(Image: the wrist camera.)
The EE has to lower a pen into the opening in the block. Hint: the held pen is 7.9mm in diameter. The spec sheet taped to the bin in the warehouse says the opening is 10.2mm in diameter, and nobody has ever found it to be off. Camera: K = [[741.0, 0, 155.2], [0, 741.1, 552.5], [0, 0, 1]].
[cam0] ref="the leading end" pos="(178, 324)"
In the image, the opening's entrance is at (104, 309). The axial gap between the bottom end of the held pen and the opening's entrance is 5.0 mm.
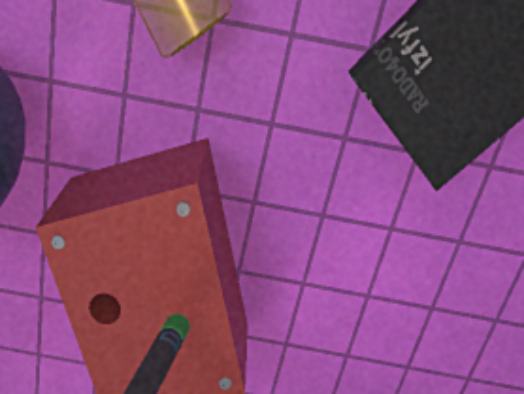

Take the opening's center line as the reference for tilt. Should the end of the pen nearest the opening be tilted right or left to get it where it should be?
left
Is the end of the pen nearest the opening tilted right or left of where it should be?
right
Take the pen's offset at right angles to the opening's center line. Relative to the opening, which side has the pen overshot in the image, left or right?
Right
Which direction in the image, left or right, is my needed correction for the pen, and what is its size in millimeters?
Left, 23.3 mm
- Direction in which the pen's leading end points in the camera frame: [0.24, -0.63, 0.74]
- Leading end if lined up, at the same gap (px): (102, 315)
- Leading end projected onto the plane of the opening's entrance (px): (179, 317)
